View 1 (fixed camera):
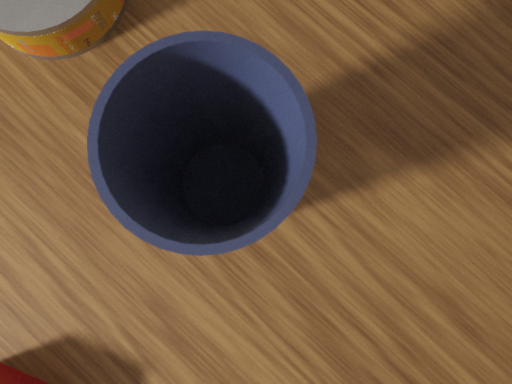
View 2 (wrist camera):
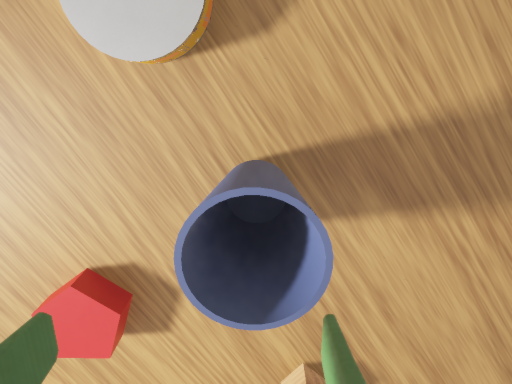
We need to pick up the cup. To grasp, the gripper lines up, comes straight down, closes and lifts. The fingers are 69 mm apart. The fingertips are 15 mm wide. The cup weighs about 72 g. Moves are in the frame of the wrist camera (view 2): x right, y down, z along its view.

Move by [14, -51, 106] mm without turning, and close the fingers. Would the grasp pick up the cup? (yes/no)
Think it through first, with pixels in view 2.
Open fingertips: [188, 167] and [312, 167]
Their height above the table: 65 mm
Way in: clear.
The fingers overlap it by 44 mm from their tips.
They meet a corner or a slope.
That's too steep for friction to hold.
Answer: no

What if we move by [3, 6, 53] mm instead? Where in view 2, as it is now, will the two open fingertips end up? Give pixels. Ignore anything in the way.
[135, 296] and [304, 297]
